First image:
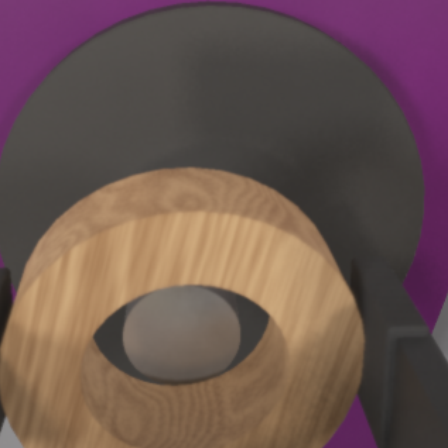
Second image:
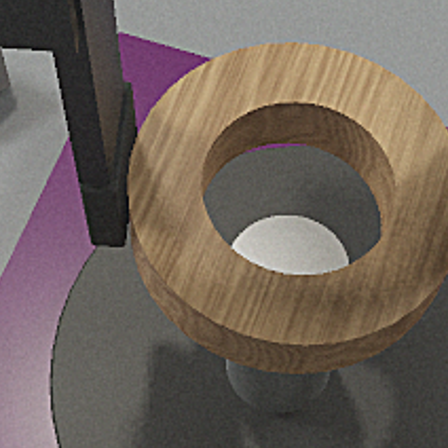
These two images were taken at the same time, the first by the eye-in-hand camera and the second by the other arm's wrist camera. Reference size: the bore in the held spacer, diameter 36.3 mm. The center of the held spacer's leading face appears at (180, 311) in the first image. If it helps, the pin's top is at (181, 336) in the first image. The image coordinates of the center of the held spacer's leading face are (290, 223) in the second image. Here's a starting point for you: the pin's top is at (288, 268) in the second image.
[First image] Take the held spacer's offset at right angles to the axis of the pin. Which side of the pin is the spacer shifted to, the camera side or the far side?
The camera side, 8 mm.
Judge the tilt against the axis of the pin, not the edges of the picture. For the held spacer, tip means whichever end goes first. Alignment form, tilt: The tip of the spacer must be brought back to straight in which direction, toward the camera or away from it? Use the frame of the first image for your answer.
The tip must be brought back 3° away from the camera.
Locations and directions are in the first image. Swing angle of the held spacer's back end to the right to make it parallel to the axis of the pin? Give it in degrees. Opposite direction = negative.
-3
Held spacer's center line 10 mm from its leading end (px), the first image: (184, 350)
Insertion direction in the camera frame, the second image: [-0.02, 0.42, 0.91]
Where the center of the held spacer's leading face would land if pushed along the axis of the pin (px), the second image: (290, 231)
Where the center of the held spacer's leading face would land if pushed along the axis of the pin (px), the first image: (180, 301)
